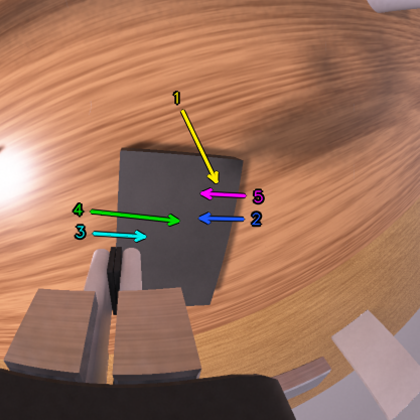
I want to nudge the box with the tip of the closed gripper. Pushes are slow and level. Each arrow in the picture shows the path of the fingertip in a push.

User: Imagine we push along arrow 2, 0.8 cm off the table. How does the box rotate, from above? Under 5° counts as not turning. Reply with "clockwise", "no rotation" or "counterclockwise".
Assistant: counterclockwise
